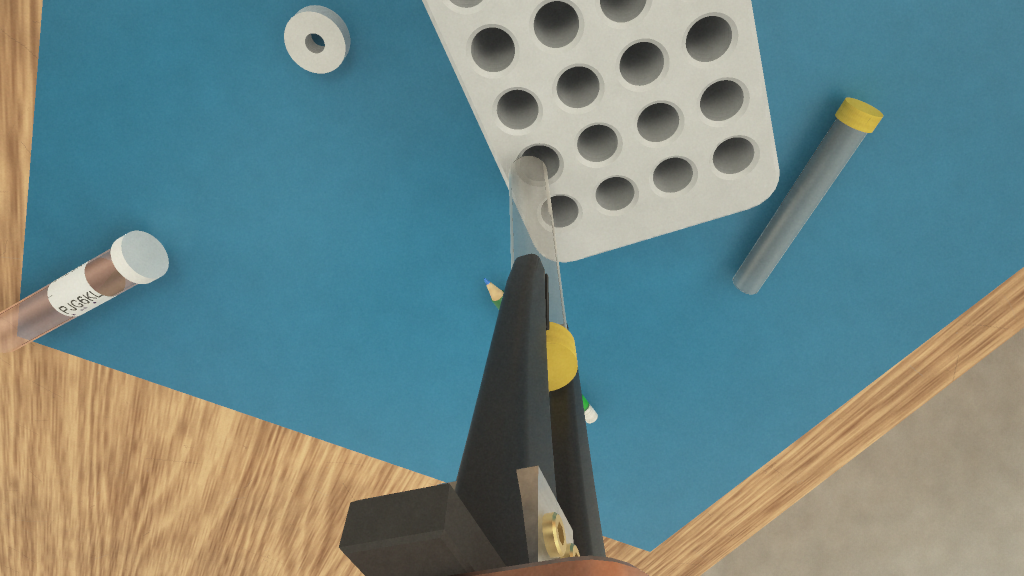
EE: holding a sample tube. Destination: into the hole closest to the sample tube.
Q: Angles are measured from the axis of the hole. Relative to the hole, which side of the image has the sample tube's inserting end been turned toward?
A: Left
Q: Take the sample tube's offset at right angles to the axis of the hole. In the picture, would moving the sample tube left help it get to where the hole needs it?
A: No
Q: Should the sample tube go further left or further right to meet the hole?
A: right
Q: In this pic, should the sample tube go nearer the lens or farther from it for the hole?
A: Nearer
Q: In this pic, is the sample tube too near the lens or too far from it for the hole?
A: Too far
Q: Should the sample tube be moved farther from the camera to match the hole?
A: No
